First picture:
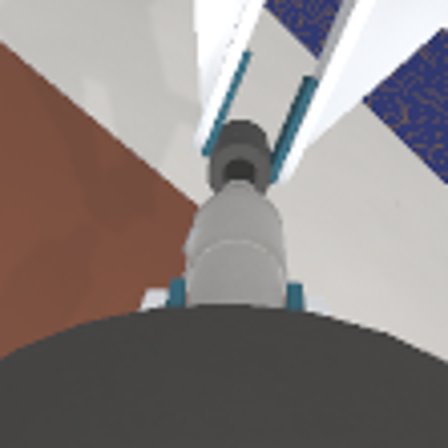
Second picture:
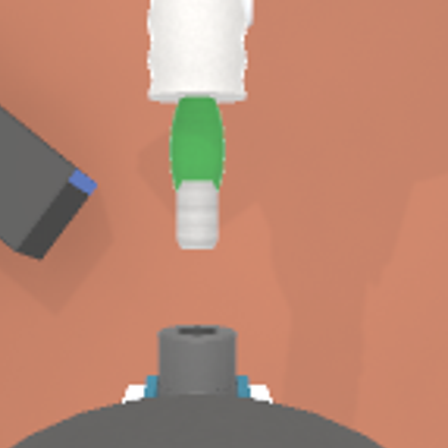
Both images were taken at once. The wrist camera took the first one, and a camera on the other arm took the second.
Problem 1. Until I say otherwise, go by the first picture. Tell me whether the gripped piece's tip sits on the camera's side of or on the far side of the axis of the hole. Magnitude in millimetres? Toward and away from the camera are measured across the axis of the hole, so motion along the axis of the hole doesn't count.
0.0 mm
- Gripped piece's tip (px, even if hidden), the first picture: (239, 193)
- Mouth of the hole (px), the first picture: (239, 175)
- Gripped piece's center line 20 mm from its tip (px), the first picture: (237, 227)
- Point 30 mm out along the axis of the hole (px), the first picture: (238, 221)
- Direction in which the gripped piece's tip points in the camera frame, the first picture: [0.04, -0.33, 0.94]
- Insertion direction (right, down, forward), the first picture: [0.04, -0.33, 0.94]
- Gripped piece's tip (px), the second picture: (197, 248)
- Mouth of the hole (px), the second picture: (197, 331)
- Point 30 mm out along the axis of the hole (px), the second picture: (197, 135)
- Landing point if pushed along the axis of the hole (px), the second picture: (197, 331)
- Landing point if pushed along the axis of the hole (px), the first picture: (239, 175)
